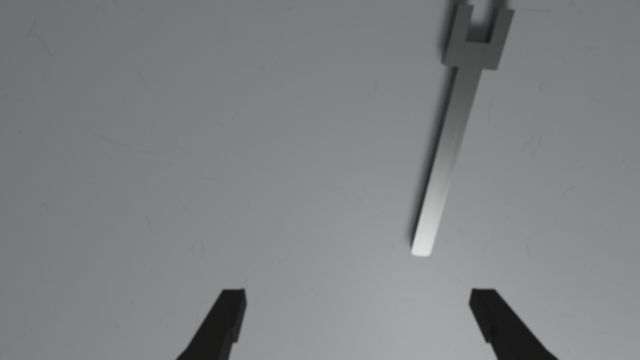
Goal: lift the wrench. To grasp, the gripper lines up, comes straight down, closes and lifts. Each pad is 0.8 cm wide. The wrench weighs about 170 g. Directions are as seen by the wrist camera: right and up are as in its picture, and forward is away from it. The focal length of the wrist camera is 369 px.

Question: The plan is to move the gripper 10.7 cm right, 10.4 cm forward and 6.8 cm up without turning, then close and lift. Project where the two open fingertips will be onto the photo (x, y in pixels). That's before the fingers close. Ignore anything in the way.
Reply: (447, 137) and (571, 135)

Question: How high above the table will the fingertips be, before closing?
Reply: 0.3 cm

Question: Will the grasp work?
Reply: No.

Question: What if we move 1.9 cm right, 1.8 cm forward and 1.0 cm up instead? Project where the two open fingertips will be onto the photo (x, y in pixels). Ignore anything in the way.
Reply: (302, 256) and (499, 255)

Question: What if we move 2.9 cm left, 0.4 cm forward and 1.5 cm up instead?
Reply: (168, 252) and (384, 251)

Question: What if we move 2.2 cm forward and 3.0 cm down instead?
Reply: (257, 352) and (447, 352)

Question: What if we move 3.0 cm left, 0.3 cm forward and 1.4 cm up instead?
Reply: (165, 253) and (383, 252)
